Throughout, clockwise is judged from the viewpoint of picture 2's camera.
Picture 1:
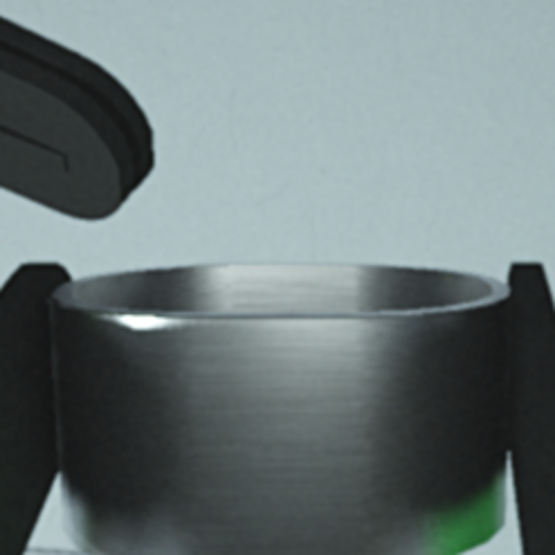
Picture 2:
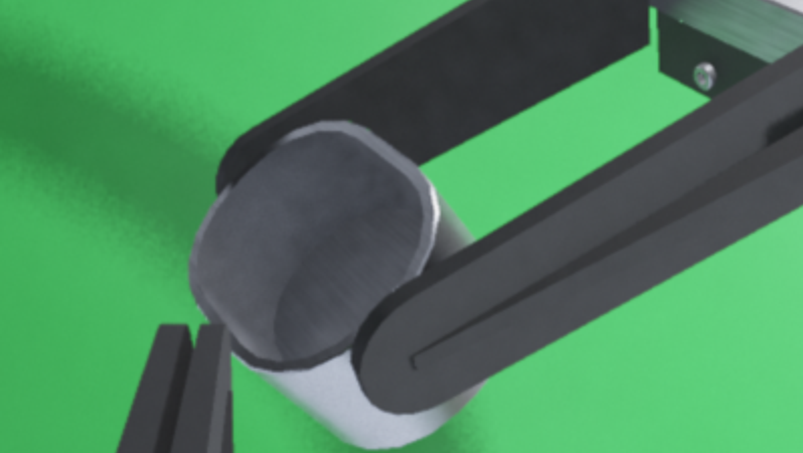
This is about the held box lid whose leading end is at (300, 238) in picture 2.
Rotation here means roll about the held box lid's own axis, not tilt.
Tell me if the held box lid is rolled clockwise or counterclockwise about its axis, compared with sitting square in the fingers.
counterclockwise
